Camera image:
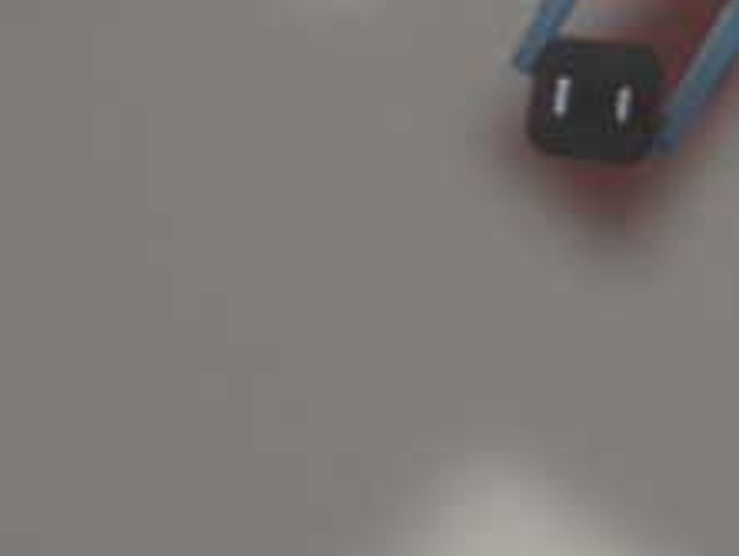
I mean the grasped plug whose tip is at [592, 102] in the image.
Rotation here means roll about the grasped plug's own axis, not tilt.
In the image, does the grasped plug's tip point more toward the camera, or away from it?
toward
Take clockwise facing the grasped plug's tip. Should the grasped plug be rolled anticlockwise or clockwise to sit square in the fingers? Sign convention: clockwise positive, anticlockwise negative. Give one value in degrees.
24
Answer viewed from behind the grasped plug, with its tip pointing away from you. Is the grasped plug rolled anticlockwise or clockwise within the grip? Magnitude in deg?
24° clockwise
